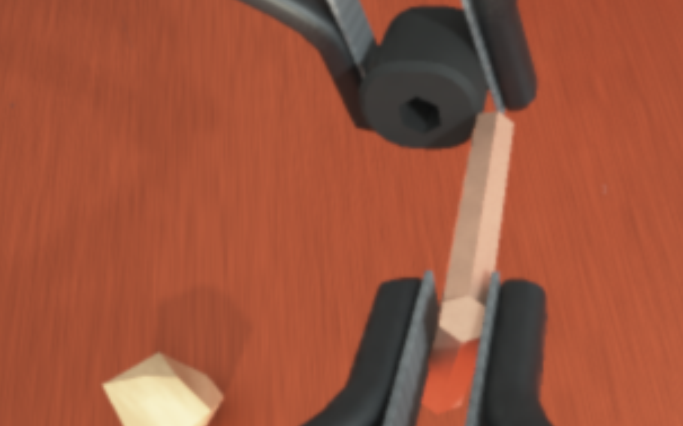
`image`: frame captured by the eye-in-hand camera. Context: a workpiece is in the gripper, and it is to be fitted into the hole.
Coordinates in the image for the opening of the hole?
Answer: (420, 115)
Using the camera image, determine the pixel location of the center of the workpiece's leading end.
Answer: (493, 125)
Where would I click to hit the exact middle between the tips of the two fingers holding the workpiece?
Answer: (466, 294)
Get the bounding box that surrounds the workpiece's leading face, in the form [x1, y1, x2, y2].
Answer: [476, 112, 510, 138]
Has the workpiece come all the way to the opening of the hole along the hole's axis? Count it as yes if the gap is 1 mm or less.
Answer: Yes
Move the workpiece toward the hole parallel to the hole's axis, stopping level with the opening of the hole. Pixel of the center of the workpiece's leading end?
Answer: (493, 124)
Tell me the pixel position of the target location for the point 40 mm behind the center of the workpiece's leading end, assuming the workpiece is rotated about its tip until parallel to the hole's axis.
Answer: (456, 303)
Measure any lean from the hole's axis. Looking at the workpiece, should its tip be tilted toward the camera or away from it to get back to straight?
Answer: away
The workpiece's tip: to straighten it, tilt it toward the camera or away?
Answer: Away, by 4°.
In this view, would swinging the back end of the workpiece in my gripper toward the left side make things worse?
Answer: No
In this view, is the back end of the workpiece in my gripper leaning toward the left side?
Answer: No
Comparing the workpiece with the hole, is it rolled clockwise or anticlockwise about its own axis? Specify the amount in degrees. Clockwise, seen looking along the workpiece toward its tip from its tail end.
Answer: Clockwise, 18°
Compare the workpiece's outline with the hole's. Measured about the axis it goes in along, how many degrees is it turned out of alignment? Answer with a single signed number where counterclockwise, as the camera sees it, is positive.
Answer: -18 degrees
